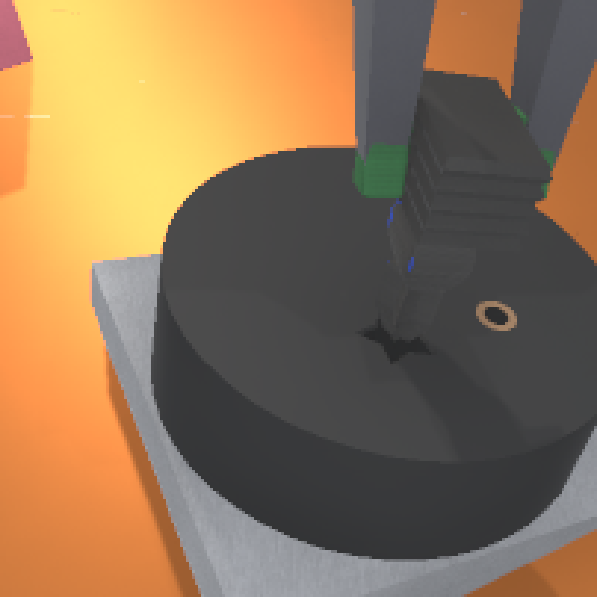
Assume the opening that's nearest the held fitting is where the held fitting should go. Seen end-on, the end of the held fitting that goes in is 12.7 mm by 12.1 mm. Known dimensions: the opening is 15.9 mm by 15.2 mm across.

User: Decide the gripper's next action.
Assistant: Twist the held fitting 14° counterclockwise, as seen from its rear end. Then slide it straight in.
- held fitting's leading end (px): [398, 333]
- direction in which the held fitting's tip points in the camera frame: [-0.27, 0.77, 0.58]
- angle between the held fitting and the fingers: 14°

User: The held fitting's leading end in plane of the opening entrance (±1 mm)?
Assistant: yes
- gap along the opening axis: 0.3 mm
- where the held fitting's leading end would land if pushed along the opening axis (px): [398, 334]
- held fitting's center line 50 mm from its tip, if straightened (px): [459, 133]
